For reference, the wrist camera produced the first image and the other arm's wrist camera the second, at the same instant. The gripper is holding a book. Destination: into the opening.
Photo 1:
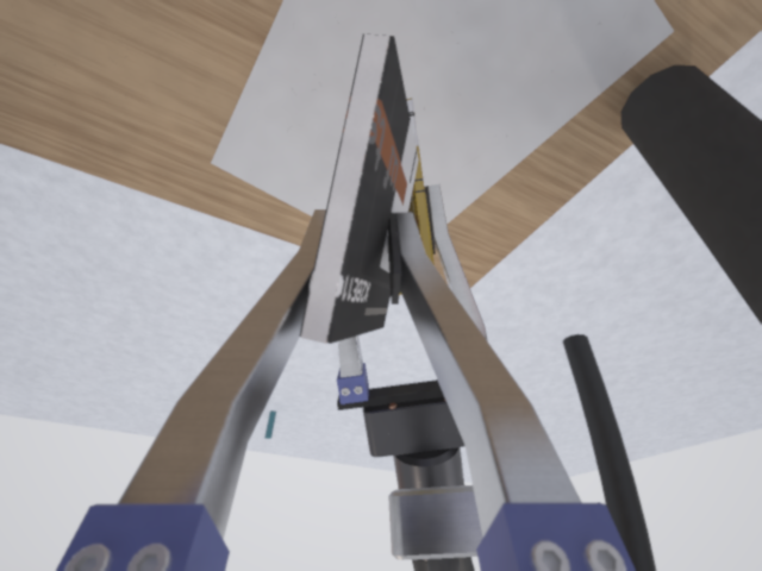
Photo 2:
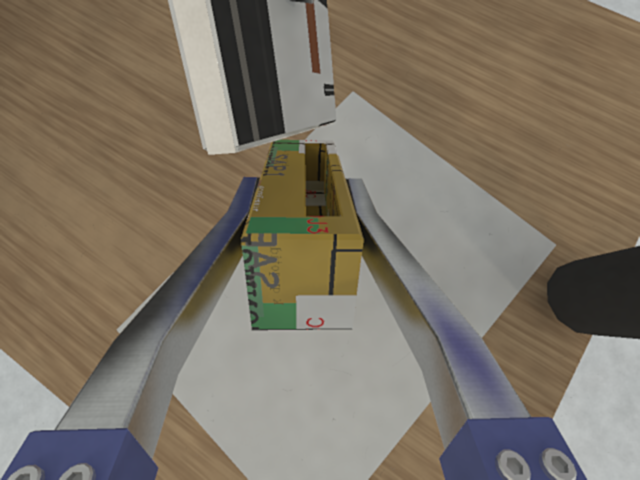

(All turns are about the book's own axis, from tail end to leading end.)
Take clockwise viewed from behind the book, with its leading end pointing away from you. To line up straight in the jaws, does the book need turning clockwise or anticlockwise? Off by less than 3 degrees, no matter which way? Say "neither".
anticlockwise
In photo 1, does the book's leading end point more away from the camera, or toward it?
away
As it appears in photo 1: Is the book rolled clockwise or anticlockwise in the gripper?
clockwise
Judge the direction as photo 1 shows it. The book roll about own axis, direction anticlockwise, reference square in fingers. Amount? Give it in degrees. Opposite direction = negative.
-10
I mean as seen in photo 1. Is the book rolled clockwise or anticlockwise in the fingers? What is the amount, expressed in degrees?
10 degrees clockwise
